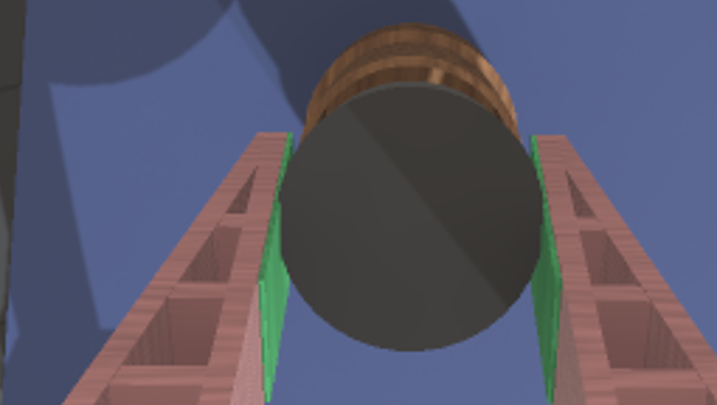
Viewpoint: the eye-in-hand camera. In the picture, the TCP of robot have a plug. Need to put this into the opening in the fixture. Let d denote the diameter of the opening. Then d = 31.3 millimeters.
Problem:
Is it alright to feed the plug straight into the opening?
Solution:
Yes. It's lined up and straight, so slide it straight in.
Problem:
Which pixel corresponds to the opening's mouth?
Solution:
(410, 170)
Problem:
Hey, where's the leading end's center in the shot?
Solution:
(412, 172)
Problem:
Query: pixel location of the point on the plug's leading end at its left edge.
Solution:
(321, 172)
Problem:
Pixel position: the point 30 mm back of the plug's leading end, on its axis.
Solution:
(411, 210)
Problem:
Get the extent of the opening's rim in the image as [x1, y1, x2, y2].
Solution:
[305, 65, 515, 272]
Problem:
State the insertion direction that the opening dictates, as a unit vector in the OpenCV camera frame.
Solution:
[-0.02, -0.11, 0.99]
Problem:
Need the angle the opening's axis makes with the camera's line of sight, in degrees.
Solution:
9 degrees
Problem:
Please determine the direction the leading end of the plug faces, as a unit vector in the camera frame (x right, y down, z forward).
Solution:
[-0.01, -0.11, 0.99]
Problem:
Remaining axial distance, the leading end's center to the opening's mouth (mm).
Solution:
Unclear from nearly end-on: probably 0 to 14 mm. A look from the side would help.
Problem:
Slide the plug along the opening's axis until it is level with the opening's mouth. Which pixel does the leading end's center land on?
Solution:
(412, 172)
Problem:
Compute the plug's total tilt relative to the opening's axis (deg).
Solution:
0 degrees
